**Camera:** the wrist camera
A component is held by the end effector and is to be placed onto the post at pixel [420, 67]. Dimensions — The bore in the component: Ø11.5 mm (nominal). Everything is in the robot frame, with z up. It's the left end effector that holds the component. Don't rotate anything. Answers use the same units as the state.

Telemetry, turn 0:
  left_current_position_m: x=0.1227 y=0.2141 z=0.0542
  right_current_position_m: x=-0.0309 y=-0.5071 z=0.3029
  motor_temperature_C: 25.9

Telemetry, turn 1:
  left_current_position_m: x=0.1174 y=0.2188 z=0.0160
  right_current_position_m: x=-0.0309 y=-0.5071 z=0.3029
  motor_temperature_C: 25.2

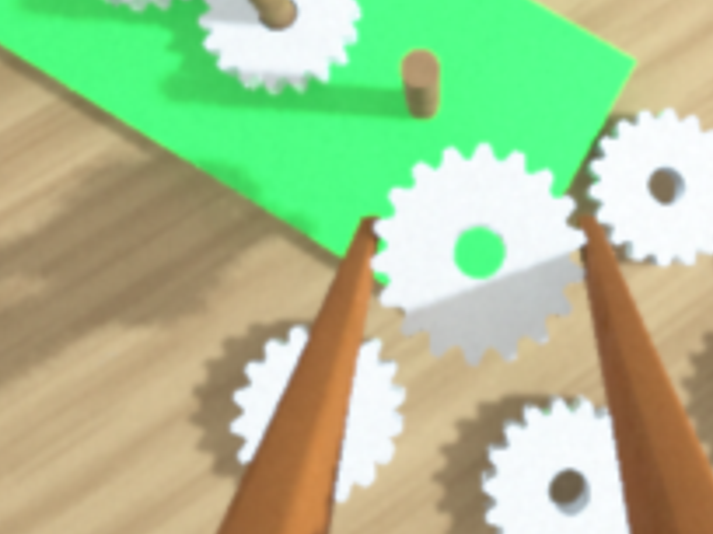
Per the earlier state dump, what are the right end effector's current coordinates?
x=-0.0309 y=-0.5071 z=0.3029
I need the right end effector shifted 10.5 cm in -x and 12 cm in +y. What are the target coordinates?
x=-0.1359 y=-0.3871 z=0.3029
